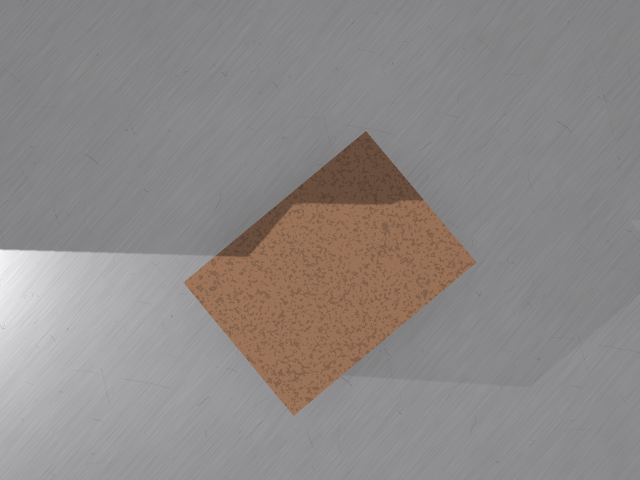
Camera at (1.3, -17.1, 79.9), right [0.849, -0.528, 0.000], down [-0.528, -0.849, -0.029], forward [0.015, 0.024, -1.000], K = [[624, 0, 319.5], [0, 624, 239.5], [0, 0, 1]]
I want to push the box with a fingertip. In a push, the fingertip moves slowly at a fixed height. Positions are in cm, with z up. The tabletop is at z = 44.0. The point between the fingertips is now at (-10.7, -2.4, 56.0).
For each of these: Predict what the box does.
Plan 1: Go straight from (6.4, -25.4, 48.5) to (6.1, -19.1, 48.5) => It slides, and turns counterclockwise by about 30° (seen from above).
